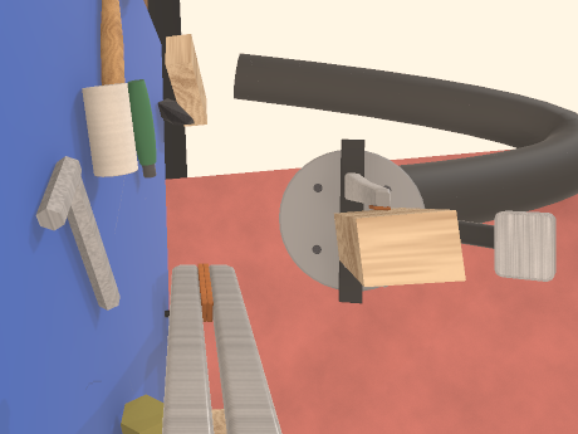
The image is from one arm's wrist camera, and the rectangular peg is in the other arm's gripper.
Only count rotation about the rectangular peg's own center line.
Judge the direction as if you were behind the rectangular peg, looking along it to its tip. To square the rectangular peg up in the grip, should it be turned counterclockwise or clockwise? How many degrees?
7° counterclockwise
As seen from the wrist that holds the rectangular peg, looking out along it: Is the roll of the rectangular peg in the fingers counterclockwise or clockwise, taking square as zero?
Clockwise
